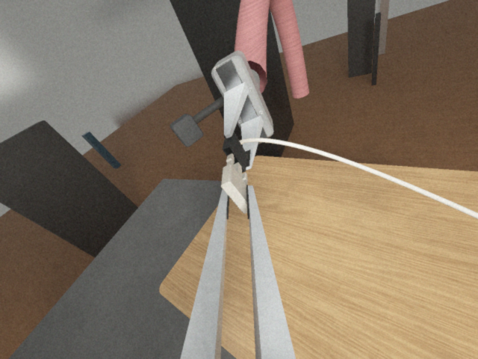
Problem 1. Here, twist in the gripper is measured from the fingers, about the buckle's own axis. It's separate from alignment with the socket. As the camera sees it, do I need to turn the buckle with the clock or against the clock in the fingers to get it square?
with
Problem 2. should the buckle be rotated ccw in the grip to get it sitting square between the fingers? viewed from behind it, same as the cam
no
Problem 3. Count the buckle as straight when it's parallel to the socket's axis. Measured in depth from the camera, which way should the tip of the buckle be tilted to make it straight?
Toward the camera
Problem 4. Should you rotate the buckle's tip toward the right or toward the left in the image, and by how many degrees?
Toward the right, 4°
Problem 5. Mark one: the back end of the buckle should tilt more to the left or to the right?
left
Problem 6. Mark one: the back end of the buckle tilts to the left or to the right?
right
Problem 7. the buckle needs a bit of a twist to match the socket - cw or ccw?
cw
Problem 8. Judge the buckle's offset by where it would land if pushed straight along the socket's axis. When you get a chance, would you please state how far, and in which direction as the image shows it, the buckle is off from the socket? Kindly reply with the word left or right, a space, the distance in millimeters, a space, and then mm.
right 3.5 mm
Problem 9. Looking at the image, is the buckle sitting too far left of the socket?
No
